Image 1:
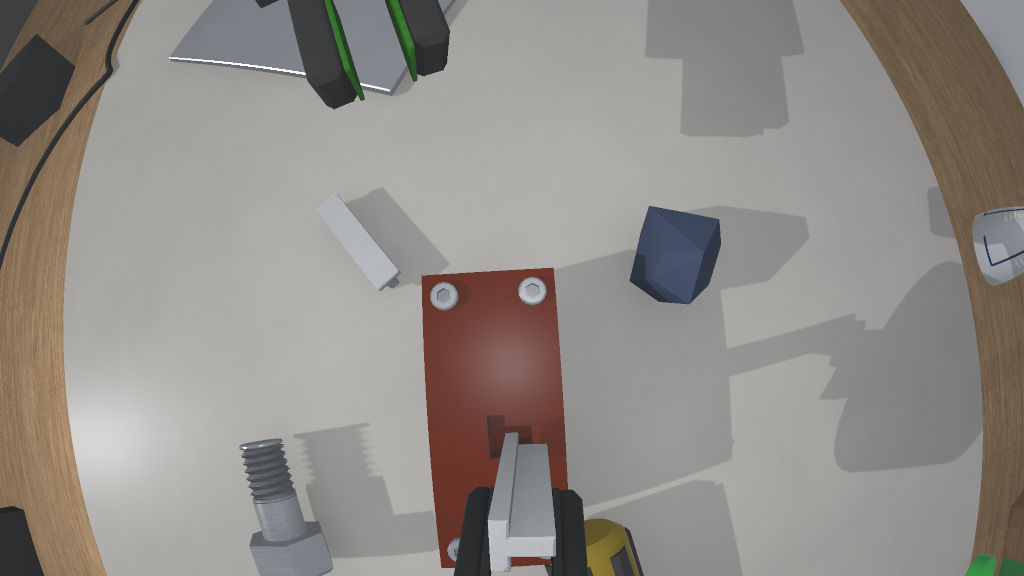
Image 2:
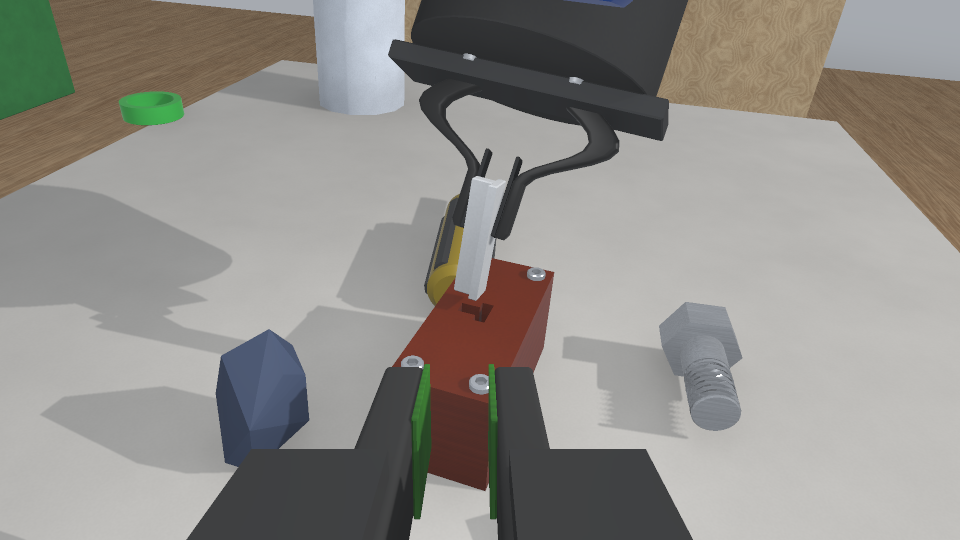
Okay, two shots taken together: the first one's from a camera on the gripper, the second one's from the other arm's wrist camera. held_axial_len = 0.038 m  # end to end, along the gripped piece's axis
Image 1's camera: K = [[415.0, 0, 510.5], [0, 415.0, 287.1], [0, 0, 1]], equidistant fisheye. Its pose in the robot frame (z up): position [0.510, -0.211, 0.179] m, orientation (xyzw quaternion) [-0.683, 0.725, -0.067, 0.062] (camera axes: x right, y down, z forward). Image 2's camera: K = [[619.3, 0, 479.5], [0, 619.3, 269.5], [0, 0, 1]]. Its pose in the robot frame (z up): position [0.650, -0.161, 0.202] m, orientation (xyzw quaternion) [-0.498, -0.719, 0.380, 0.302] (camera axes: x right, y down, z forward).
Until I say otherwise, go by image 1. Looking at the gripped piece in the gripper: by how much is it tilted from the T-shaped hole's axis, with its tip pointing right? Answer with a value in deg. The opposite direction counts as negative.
3
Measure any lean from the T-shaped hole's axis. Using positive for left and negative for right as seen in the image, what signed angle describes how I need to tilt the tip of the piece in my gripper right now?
3°
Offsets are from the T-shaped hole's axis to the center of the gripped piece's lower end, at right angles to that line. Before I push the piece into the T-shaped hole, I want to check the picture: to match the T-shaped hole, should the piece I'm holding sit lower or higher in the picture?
higher
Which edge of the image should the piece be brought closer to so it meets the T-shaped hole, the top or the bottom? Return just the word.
top
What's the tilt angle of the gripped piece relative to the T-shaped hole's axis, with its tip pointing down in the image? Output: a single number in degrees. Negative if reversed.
-9
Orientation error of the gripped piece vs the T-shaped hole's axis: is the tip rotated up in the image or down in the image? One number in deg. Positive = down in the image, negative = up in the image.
-9
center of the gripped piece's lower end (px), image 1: [526, 450]
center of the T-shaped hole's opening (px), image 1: [510, 436]
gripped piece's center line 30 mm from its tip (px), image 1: [523, 519]
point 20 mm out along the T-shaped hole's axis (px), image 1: [510, 454]
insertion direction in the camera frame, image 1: [0.00, 0.18, 0.98]
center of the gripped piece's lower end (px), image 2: [468, 292]
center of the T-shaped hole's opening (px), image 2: [474, 310]
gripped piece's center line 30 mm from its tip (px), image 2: [483, 206]
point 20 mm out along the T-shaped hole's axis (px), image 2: [477, 257]
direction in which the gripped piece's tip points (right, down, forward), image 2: [-0.16, 0.90, 0.41]
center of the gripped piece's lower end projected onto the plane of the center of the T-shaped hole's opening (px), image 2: [467, 303]
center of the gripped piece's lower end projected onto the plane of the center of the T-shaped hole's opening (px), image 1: [525, 446]
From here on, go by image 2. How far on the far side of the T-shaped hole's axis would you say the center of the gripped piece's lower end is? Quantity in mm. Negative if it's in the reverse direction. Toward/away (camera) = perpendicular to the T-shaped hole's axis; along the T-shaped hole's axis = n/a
3.7
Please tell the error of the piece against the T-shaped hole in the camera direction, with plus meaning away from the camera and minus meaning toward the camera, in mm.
+3.7 mm
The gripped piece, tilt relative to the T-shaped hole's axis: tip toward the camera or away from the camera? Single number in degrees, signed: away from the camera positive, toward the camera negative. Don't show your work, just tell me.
-7
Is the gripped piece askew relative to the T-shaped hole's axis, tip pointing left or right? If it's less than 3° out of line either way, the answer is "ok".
left
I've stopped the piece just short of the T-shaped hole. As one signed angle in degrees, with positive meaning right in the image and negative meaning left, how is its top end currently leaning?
6°
